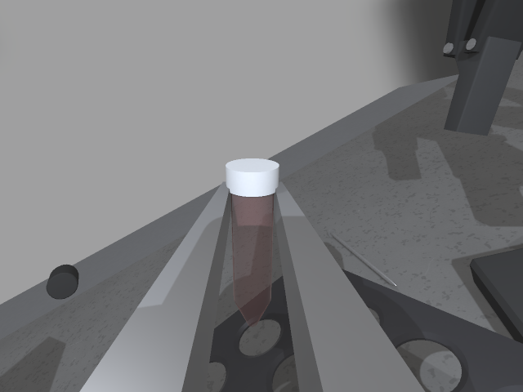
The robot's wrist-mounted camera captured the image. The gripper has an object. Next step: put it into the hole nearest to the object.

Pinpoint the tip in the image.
[252, 323]
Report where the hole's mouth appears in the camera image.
[258, 334]
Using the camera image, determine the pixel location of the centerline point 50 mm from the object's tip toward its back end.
[252, 218]
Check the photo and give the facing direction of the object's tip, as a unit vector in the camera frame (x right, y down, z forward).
[0.00, 0.93, 0.36]
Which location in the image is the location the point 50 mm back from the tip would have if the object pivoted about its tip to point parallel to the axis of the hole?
[199, 227]
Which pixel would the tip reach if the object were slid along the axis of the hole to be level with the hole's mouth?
[253, 325]
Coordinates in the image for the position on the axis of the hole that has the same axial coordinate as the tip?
[257, 332]
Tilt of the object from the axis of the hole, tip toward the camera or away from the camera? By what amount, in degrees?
Away, 11°
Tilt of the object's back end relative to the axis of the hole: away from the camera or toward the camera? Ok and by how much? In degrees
Toward, 11°
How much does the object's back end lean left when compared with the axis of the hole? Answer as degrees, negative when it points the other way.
-22
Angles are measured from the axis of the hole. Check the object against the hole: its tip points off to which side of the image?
Left
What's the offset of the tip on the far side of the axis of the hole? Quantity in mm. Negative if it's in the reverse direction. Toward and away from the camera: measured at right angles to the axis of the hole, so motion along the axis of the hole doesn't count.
6.6
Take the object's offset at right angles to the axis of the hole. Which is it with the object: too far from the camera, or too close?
Too far from the camera, 6.6 mm.
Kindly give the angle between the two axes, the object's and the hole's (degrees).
24°
